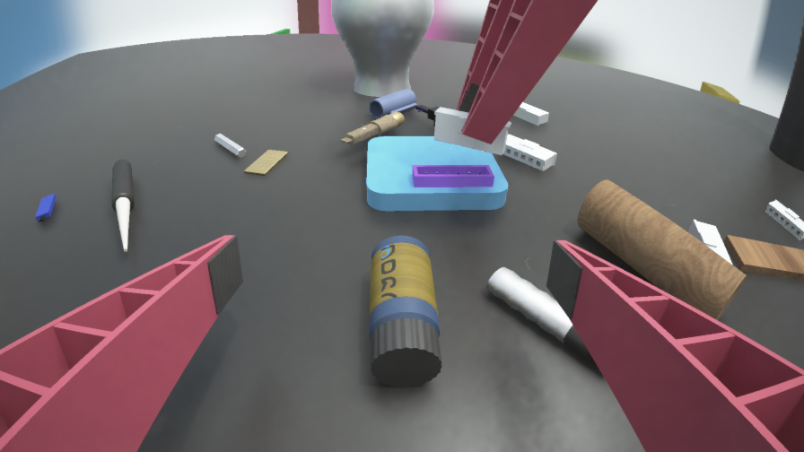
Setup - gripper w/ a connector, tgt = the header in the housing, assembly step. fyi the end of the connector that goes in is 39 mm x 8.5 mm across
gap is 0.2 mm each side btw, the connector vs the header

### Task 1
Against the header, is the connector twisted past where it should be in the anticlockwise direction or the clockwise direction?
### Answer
clockwise

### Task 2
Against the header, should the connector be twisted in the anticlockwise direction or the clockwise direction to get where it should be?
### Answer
anticlockwise

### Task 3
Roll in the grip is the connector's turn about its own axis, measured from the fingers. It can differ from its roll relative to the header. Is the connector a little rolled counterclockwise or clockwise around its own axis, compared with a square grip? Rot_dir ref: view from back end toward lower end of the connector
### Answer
Clockwise

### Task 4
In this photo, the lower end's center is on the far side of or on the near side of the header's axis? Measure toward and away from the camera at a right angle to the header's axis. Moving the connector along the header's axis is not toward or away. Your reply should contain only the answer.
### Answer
Far side

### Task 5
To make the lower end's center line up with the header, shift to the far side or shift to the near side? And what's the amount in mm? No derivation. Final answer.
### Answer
Near side, 10 mm

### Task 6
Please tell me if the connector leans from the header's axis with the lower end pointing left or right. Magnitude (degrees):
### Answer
Left, 1 degree

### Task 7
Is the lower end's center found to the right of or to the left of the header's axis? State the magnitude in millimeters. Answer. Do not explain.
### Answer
Right, 7 mm

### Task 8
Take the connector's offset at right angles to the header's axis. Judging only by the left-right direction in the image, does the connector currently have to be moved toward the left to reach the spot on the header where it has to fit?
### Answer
Yes

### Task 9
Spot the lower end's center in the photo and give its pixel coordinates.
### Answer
[469, 145]

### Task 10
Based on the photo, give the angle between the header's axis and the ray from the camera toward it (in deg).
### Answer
62 degrees

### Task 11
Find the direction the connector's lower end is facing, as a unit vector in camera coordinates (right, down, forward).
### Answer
[-0.05, 0.82, 0.58]

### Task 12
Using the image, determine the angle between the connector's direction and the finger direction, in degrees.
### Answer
18 degrees

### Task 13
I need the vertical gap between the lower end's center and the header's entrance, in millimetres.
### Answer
11 mm

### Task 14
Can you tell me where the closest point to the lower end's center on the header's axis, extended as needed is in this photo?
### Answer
[455, 151]

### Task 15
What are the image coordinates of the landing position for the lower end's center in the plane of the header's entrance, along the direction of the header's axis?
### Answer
[467, 163]
